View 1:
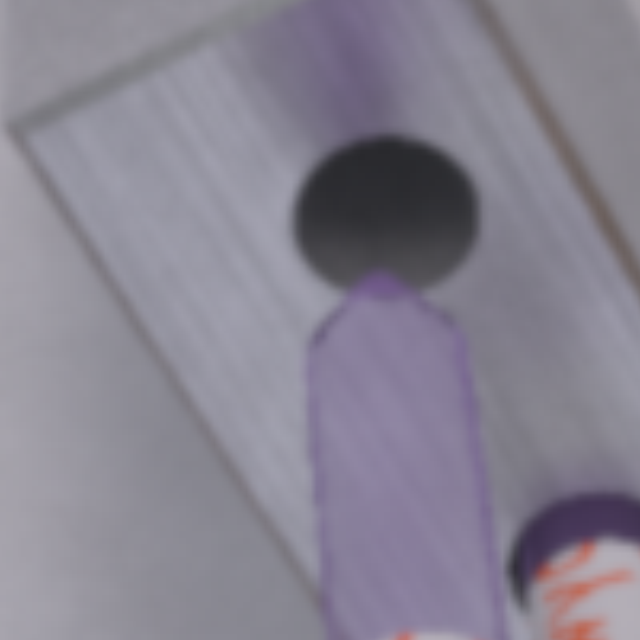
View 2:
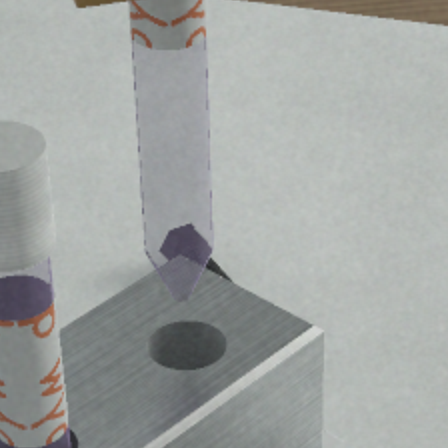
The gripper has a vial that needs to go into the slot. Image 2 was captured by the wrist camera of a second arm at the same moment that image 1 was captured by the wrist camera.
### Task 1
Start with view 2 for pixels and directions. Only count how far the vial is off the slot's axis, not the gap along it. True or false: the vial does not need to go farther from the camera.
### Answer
True
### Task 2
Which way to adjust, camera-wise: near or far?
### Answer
Near.
